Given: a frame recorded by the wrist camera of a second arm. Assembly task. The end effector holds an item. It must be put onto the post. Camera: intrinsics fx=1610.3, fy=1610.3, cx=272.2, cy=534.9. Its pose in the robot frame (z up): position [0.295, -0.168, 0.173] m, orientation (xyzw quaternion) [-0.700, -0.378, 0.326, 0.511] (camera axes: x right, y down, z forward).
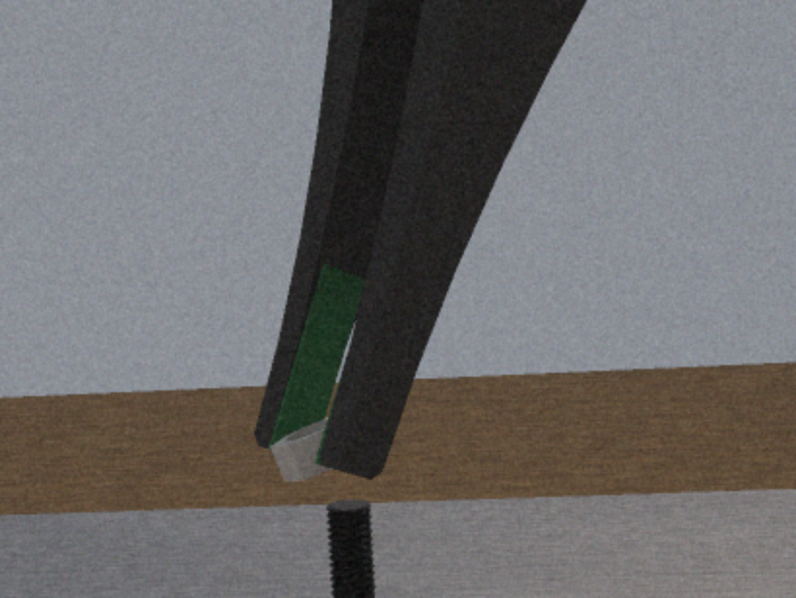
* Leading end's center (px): (324, 466)
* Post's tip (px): (348, 504)
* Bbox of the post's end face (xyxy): [326, 499, 370, 510]
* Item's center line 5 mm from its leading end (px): (309, 431)
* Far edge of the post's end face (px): (347, 499)
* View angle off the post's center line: 75.6 degrees
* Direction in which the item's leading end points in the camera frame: [0.39, 0.90, 0.19]
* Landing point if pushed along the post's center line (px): (327, 503)
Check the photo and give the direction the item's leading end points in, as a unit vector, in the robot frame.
[0.21, 0.25, -0.95]
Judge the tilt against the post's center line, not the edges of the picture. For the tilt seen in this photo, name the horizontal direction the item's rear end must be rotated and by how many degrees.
Right, 18.8°
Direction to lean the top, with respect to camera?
Toward the camera.
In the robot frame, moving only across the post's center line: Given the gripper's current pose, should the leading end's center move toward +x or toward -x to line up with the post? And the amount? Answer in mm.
2.5 mm +x
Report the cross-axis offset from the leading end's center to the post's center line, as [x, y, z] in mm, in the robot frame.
[2.5, 1.7, 0.0]
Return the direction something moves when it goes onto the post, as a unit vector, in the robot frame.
[0.00, 0.00, -1.00]
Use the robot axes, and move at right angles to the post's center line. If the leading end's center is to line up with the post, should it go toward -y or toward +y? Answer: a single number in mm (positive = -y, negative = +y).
-1.7
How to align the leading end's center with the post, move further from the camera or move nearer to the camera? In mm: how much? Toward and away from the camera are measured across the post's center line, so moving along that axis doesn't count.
1.3 mm nearer
